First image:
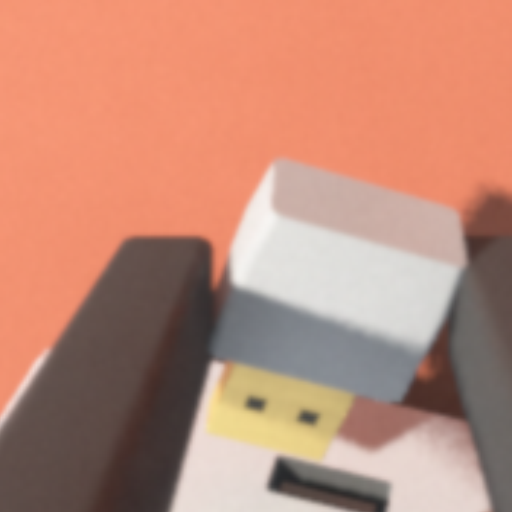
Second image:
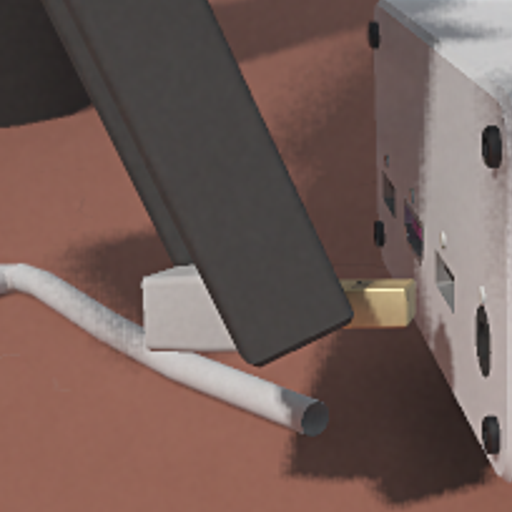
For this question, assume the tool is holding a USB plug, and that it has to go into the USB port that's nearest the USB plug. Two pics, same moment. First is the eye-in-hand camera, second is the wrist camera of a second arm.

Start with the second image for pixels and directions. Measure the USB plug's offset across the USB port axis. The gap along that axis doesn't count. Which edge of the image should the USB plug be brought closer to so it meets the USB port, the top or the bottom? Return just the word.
top
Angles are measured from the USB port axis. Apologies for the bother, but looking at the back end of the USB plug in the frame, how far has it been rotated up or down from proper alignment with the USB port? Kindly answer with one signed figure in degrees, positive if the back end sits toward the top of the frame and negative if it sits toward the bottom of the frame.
+3°
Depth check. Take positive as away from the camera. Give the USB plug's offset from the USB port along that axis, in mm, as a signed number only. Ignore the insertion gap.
-6.8
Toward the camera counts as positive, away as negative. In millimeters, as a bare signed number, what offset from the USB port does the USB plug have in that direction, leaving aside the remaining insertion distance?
6.8
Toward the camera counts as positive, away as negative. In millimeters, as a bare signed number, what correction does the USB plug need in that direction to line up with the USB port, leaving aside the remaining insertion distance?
-6.8
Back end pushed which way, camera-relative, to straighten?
Toward the camera.
